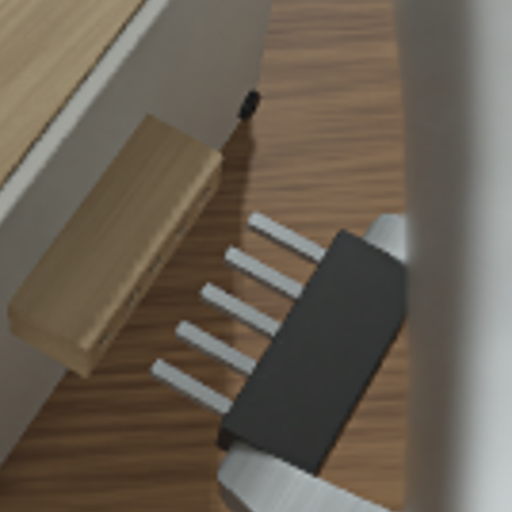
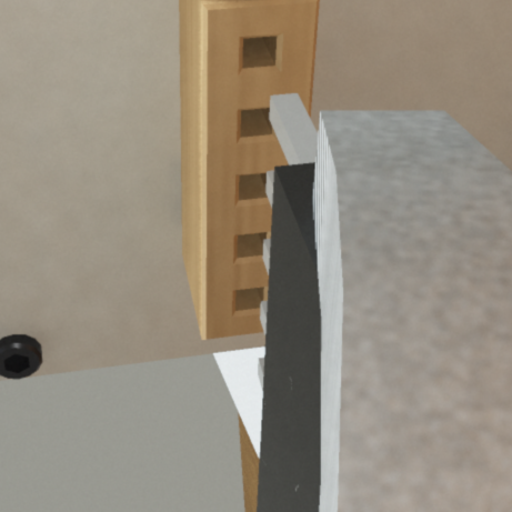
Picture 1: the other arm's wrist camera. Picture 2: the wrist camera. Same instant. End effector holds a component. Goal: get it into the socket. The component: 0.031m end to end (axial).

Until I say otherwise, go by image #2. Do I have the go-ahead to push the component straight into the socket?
Yes. It's lined up and straight, so guide it straight in.
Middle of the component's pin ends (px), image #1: (203, 291)
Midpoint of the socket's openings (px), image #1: (157, 264)
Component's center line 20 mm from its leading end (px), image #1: (309, 351)
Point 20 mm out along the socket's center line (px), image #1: (261, 323)
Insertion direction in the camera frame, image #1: [-0.85, -0.45, 0.27]
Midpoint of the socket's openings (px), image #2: (255, 189)
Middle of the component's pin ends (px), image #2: (275, 247)
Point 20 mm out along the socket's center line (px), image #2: (305, 329)
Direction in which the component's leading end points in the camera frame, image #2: [-0.17, -0.53, 0.83]
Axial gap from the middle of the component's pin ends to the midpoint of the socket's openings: 9.1 mm
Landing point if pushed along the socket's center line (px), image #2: (255, 190)
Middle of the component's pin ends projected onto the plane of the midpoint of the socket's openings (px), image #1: (156, 265)
